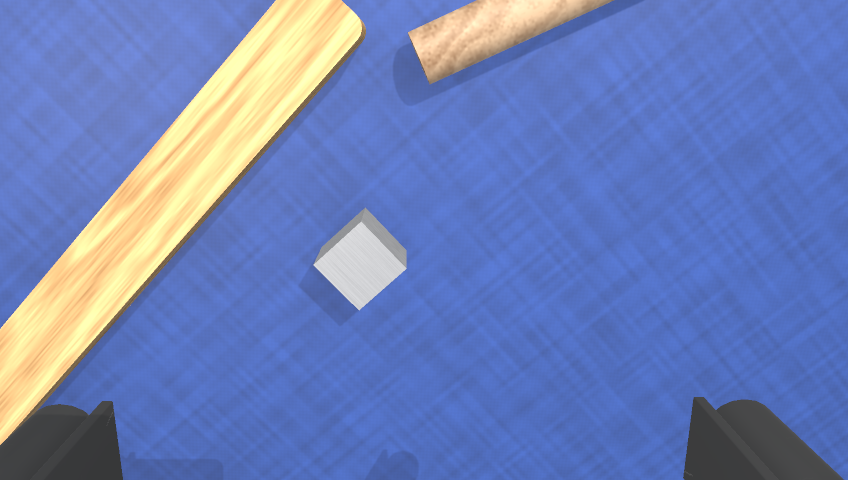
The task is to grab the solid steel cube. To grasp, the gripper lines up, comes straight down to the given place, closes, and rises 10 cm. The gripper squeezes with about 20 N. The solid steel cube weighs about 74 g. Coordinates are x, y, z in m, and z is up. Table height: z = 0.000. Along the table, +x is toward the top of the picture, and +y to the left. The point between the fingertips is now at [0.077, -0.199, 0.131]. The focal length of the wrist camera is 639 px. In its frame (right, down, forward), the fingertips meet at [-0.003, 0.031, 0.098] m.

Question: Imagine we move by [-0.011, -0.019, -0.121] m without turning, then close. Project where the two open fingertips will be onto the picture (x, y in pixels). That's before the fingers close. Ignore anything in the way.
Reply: [335, 268] and [590, 267]

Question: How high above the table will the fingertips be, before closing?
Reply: 0.010 m

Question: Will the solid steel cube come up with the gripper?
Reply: No.

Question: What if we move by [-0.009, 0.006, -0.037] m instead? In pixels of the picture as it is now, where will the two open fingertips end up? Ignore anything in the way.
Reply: [173, 380] and [584, 377]

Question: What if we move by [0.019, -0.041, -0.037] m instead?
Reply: [395, 252] and [820, 252]

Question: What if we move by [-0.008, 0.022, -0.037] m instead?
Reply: [96, 377] and [508, 375]

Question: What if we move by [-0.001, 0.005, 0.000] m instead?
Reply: [87, 451] and [657, 446]

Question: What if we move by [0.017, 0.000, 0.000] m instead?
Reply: [104, 336] and [699, 334]

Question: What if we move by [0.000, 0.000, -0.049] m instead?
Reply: [213, 319] and [596, 318]

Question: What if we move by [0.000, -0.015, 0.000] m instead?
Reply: [217, 440] and [780, 435]
